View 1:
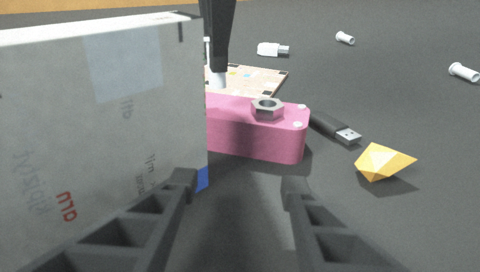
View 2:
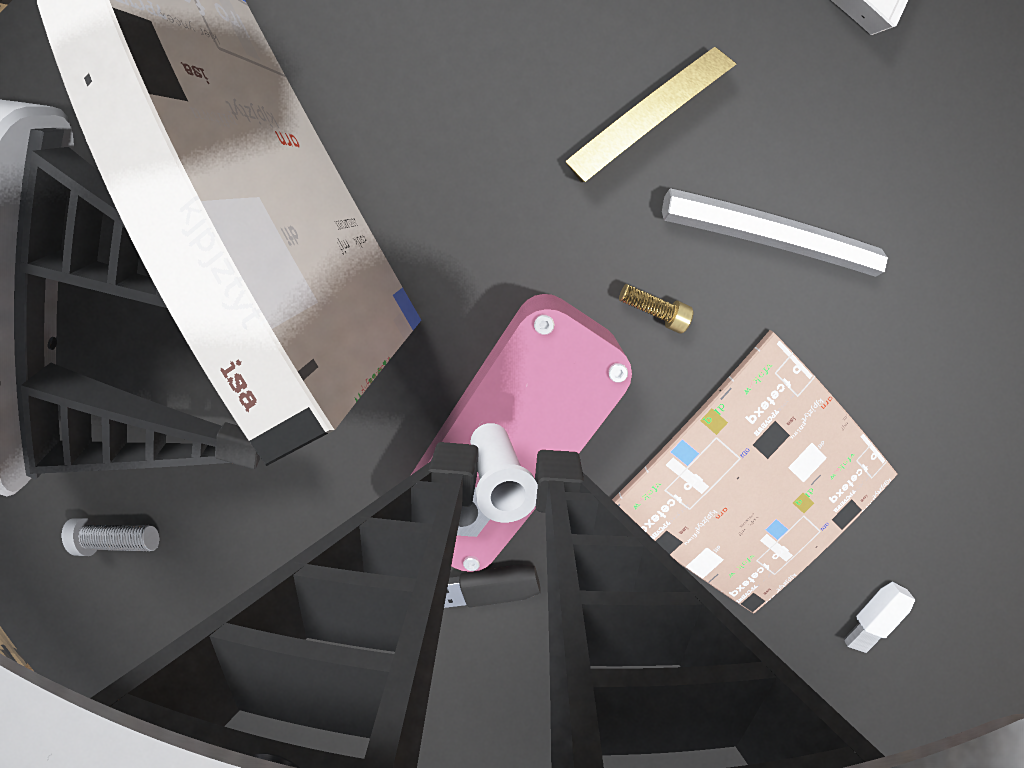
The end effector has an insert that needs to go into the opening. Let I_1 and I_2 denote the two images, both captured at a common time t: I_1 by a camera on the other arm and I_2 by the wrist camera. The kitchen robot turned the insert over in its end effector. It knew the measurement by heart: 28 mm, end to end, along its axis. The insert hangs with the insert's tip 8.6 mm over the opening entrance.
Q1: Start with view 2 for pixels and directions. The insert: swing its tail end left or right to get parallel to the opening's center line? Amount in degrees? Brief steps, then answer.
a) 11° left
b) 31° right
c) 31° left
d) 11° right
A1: Tip at [489, 440]
20 mm back along its center line: [502, 477]
If it were straight, that would be at [484, 478]
The difference has a component of 17.3 px right
At about 4.38 px/mm, that's 17.3 / 4.38 = 3.9 mm
Its tail end leans asin(3.9 / 20) = 11° that way, so its tip points left
Answer: a

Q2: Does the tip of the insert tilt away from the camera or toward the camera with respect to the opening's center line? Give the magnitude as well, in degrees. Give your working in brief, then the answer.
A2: Tip at [489, 440]
20 mm back along its center line: [502, 477]
If it were straight, that would be at [484, 478]
The difference has a component of 3.0 px toward the camera
At about 3.79 px/mm, that's 3.0 / 3.79 = 0.8 mm
Its tail end leans asin(0.8 / 20) = 2° that way, so its tip points away from the camera
Answer: Away, 2°

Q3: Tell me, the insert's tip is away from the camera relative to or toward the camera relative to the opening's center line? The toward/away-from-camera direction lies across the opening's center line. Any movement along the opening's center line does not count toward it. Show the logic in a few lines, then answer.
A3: View 2: tip at [489, 440], opening at [460, 511]
View 1: tip at [217, 87], opening at [267, 103]
Let g be the gap along the axis, d the offset away from view 2's camera, and s the offset to the right in view 2
s ≈ 4.7 mm
In view 2 it looks -19.7 mm out along the axis: 0.56 g + 0.83 d - 0.02 s = -19.7
In view 1 it looks 6.9 mm out along the axis: 0.91 g + 0.1 d + 0.4 s = 6.9
Solving: g = 8.8 mm, d = -29.5 mm
Answer: Toward
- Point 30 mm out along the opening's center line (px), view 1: [271, 53]
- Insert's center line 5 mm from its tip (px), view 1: [217, 79]
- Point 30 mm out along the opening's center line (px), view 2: [447, 575]
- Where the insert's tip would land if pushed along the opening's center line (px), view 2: [491, 427]
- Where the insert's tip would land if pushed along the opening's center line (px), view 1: [218, 101]

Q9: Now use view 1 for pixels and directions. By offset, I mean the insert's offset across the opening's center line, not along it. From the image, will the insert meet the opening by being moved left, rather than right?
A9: No

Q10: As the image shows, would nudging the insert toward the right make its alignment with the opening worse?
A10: No
